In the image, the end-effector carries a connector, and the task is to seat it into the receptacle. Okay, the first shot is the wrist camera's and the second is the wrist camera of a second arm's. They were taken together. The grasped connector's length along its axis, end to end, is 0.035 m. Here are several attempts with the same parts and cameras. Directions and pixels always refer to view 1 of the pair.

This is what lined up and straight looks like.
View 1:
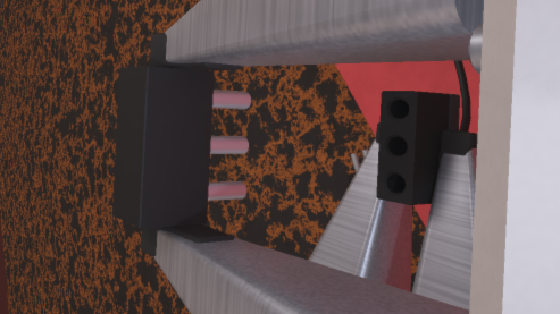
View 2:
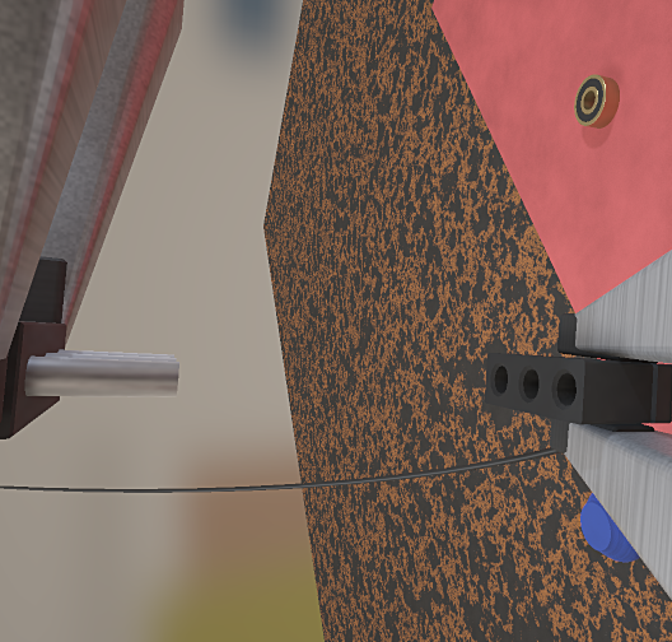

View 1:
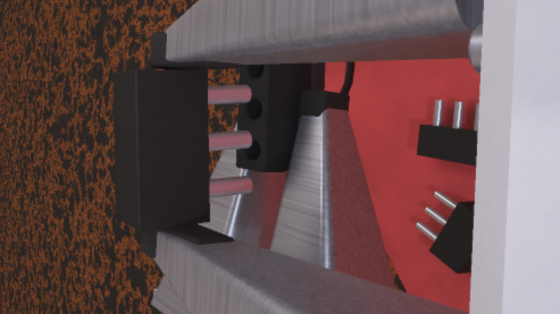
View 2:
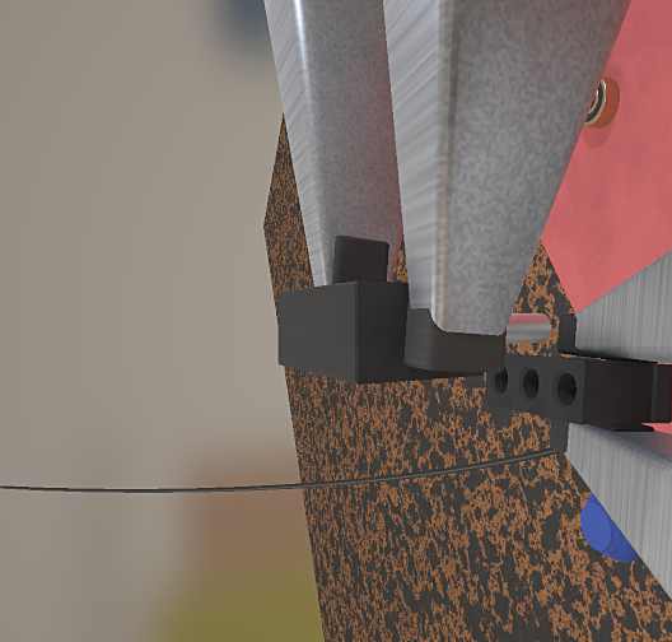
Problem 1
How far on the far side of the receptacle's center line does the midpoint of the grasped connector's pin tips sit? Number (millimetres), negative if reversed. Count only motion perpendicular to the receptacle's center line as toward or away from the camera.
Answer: -11

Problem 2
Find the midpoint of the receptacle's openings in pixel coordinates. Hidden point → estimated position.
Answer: (252, 109)

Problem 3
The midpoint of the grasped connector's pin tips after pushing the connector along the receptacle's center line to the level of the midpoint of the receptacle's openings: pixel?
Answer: (280, 139)

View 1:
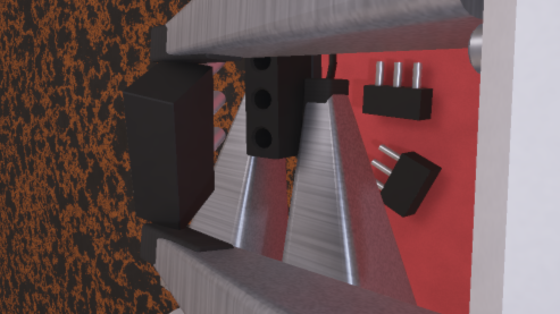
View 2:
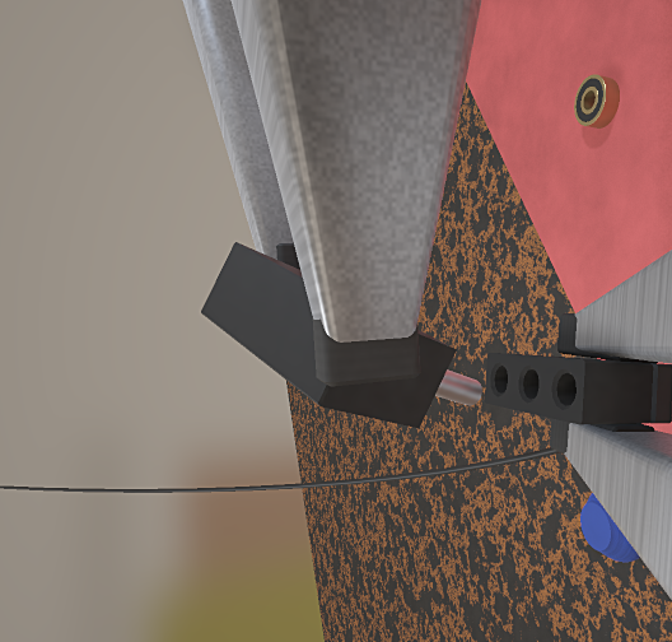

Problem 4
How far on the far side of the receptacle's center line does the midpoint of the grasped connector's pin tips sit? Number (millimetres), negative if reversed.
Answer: -3

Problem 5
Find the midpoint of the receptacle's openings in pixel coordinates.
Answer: (261, 99)

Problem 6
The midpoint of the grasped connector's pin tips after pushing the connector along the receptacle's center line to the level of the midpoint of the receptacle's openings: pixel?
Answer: (267, 94)
